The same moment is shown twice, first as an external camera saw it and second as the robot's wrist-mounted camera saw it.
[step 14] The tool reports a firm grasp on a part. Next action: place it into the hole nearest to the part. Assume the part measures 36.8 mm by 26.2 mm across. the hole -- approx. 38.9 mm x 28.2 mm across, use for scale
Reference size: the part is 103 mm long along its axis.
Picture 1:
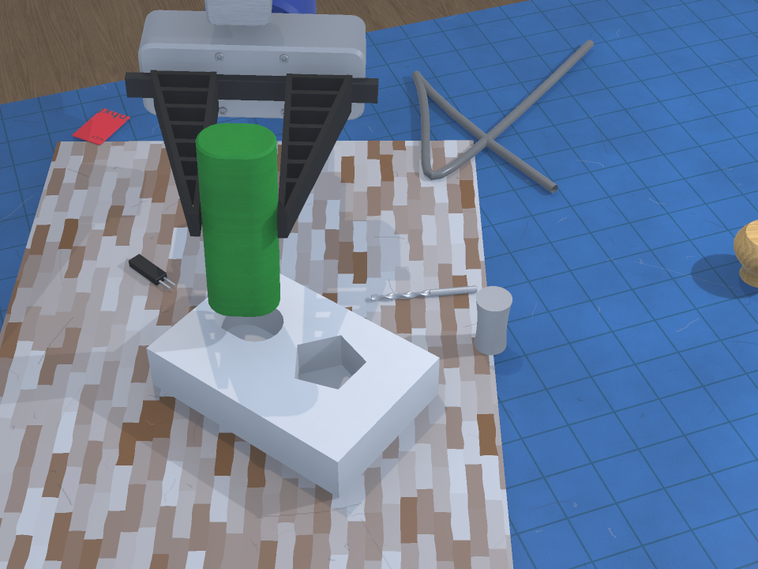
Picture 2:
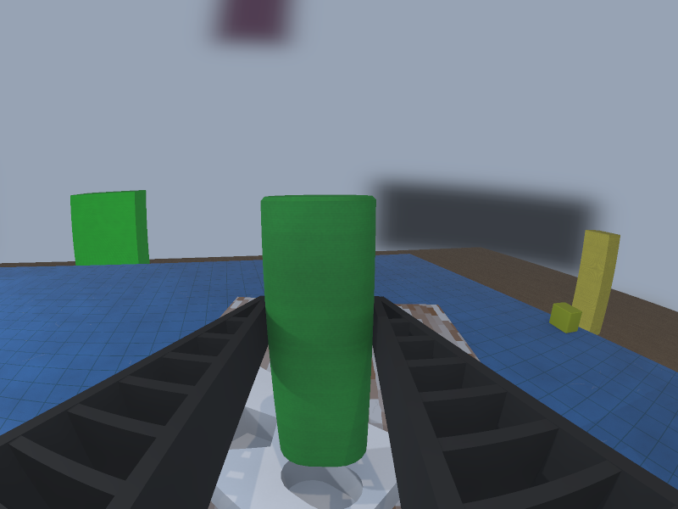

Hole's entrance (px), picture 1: [248, 317]
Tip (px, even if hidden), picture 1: [244, 300]
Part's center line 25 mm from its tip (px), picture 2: [322, 402]
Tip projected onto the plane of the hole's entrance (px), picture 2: [323, 472]
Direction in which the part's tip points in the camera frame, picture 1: [-0.04, 0.72, 0.70]
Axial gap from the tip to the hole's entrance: 18.0 mm
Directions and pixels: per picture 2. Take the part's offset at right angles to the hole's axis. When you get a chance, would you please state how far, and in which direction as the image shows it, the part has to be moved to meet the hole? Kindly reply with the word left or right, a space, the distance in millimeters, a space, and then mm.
left 0.8 mm
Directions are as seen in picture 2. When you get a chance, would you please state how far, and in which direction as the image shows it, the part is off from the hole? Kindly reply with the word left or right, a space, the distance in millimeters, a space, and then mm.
right 0.8 mm
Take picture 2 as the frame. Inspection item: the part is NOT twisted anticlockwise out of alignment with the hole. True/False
False
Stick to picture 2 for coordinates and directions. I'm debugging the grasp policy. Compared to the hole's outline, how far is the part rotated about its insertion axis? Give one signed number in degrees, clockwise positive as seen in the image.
-37°
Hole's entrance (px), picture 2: [321, 480]
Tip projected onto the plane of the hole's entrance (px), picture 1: [246, 324]
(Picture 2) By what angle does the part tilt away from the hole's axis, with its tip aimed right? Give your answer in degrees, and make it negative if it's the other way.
2
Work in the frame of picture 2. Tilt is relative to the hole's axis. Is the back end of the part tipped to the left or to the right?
left
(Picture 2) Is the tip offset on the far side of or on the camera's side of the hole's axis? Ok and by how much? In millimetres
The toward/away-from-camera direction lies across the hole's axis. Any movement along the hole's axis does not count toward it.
5.1 mm to the far side
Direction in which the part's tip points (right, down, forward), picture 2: [0.00, 0.98, 0.18]
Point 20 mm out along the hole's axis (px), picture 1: [245, 290]
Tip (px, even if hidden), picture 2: [323, 446]
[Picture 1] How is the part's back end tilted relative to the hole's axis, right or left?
Right
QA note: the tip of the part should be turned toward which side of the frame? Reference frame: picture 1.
Right
